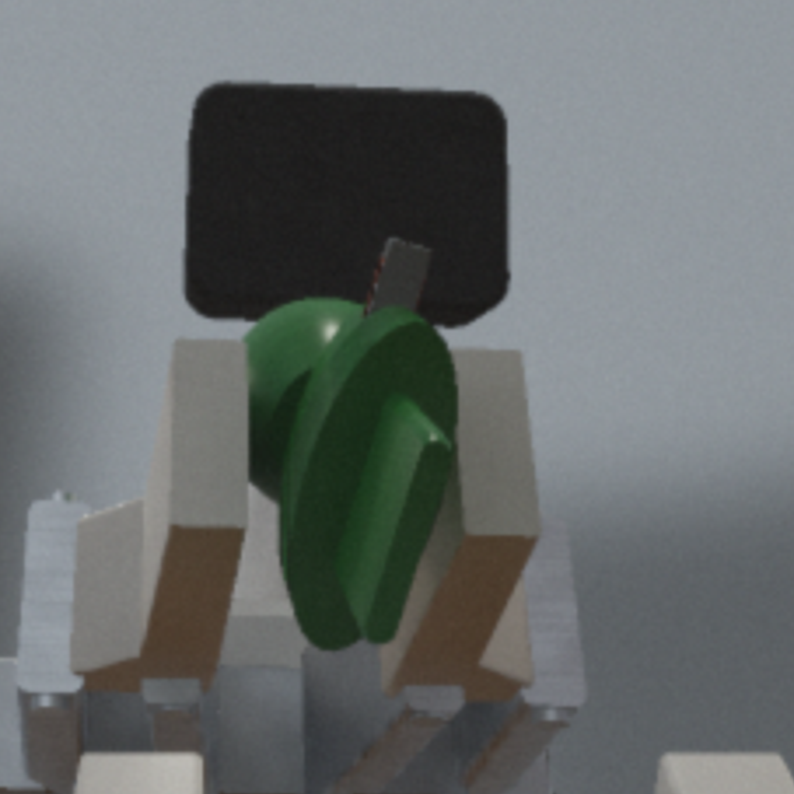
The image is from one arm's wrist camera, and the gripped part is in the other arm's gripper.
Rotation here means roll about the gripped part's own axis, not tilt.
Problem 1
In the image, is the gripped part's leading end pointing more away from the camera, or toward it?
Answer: Toward
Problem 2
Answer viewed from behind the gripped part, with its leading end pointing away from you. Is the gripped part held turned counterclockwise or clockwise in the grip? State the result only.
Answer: Counterclockwise
